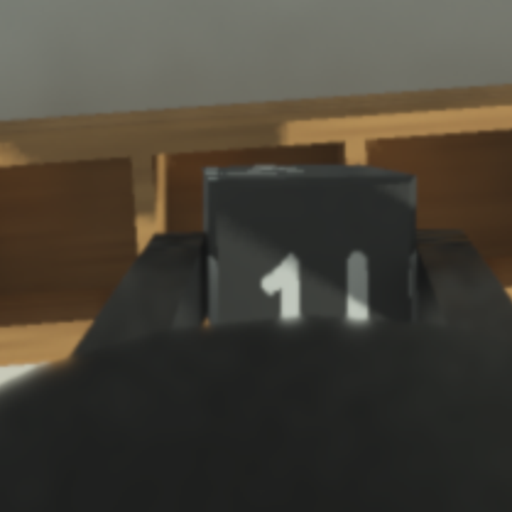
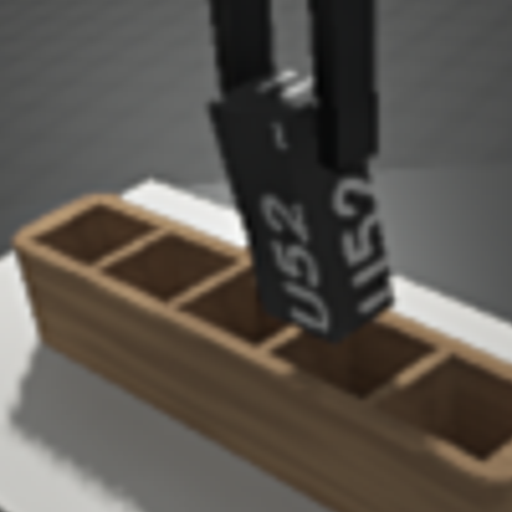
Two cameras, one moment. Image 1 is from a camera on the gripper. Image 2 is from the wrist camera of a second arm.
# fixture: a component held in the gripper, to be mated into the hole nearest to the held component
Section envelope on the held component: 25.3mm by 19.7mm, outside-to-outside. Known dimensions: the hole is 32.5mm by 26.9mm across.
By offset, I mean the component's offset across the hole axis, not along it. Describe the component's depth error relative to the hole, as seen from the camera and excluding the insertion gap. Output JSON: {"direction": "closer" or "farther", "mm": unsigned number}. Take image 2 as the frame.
{"direction": "farther", "mm": 2.7}
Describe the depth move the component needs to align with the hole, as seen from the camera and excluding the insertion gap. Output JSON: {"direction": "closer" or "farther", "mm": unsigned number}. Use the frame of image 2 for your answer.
{"direction": "closer", "mm": 2.7}
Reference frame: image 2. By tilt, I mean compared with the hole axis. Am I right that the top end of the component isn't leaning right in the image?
Yes
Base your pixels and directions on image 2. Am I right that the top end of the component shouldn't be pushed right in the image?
No
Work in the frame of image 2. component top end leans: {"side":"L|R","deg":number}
{"side":"L","deg":6.0}
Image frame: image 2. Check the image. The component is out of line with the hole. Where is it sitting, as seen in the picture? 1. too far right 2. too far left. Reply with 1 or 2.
2
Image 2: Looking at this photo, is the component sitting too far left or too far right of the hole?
It's sitting too far left.
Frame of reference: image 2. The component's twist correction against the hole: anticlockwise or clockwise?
The twist correction is anticlockwise.
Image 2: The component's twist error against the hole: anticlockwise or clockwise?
The twist error is clockwise.
